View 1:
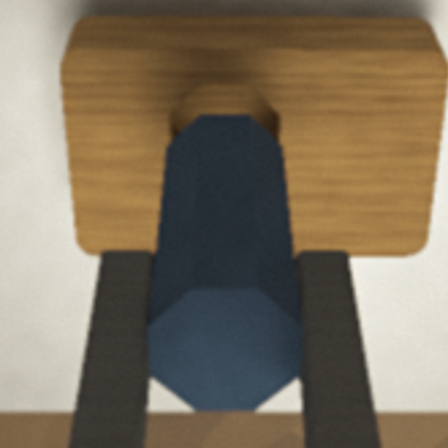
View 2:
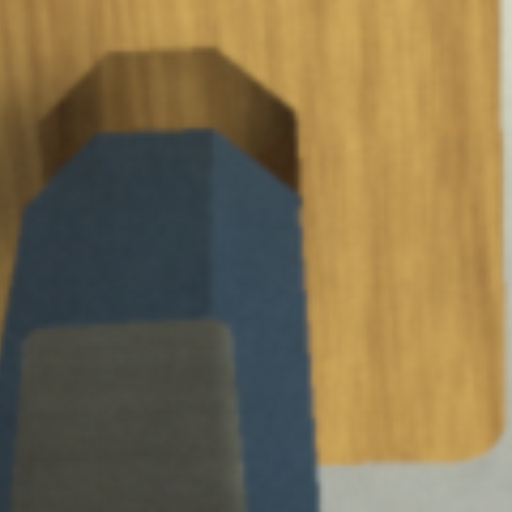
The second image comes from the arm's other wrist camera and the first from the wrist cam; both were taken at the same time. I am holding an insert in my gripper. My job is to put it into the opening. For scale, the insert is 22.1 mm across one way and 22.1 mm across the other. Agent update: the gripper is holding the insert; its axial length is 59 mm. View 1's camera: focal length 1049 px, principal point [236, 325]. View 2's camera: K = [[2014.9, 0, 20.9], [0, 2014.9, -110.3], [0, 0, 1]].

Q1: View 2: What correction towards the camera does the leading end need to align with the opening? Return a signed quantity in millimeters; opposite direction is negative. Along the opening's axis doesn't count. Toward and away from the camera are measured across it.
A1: 0.0
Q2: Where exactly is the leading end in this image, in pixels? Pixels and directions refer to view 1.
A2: [224, 168]
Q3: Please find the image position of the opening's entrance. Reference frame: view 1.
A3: [224, 137]
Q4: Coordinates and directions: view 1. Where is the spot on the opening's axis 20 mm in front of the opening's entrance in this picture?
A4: [224, 183]
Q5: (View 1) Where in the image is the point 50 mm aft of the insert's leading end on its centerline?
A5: [225, 317]
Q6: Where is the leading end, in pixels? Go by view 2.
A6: [164, 251]
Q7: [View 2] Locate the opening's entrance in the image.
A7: [170, 164]
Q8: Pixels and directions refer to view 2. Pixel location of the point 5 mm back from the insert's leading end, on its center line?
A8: [163, 285]
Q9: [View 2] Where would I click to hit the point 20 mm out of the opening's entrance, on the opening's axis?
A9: [164, 292]
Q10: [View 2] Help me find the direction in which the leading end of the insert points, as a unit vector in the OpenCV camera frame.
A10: [0.09, -0.37, 0.92]
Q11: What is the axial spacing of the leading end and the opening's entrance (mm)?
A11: 14.0 mm
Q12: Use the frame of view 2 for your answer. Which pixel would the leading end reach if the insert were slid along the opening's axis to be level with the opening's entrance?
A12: [169, 165]
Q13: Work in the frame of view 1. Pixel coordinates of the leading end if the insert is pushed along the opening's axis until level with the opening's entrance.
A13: [224, 136]
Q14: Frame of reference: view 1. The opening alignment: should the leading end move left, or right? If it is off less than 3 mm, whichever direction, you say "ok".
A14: ok
